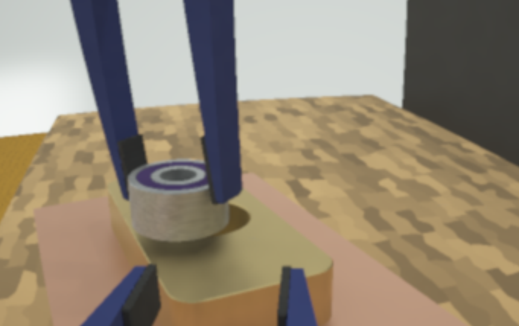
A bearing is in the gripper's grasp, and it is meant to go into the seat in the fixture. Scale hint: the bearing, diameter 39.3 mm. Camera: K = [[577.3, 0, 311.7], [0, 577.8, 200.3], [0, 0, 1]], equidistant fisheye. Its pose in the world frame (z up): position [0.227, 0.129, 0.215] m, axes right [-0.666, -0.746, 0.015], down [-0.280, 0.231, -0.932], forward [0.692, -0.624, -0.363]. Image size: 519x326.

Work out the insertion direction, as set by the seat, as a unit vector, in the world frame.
[0.00, 0.00, -1.00]
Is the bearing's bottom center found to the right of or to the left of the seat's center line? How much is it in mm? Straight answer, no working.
Left, 10 mm
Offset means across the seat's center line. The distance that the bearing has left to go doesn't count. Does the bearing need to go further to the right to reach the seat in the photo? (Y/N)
Y
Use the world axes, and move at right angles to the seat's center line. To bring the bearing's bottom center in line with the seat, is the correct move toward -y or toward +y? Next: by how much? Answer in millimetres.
-y, 15 mm
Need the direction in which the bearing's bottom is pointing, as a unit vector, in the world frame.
[0.03, 0.01, -1.00]
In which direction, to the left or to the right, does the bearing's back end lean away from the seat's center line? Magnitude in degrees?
Right, 1°
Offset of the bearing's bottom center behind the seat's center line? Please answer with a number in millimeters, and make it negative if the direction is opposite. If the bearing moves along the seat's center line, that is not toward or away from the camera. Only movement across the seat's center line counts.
-13
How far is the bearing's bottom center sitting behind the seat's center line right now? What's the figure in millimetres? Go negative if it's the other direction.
-13
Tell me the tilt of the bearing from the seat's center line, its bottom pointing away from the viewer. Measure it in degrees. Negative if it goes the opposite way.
1
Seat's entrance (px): (203, 217)
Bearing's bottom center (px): (180, 219)
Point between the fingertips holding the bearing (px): (180, 198)
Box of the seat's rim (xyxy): [157, 200, 249, 236]
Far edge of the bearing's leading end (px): (179, 201)
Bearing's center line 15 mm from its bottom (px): (178, 184)
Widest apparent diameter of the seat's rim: 93 px
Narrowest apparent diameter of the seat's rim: 36 px
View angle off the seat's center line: 67°
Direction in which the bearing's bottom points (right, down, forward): [-0.04, 0.93, 0.38]
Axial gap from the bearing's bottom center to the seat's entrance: 5 mm
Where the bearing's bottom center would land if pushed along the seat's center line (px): (181, 231)
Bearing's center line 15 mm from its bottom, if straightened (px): (177, 184)
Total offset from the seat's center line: 16 mm
